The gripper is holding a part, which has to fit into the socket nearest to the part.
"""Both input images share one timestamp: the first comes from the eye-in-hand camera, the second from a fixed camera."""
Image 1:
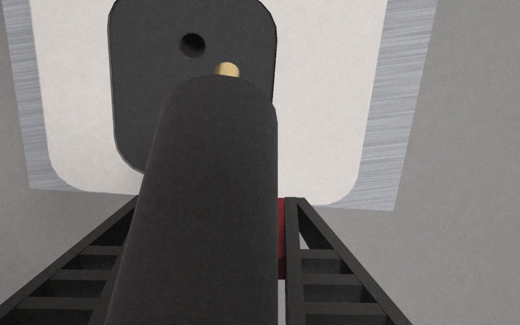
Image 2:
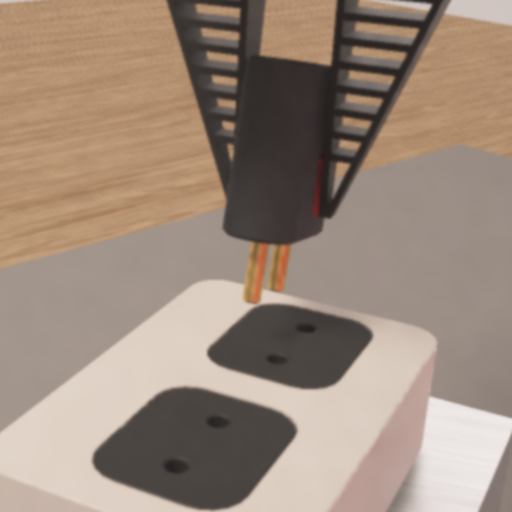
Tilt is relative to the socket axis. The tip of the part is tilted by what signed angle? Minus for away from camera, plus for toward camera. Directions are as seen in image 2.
+13°
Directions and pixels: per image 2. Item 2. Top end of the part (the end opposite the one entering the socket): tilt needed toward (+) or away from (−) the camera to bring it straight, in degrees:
13°
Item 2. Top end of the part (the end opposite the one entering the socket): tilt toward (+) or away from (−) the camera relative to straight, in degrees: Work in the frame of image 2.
-13°
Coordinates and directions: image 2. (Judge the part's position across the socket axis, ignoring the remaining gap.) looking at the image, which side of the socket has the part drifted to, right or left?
left
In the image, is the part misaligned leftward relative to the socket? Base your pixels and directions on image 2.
Yes
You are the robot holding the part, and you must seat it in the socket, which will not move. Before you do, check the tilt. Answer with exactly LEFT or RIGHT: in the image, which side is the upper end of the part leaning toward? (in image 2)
RIGHT
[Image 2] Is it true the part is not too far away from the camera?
No
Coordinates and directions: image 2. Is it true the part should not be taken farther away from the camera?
Yes
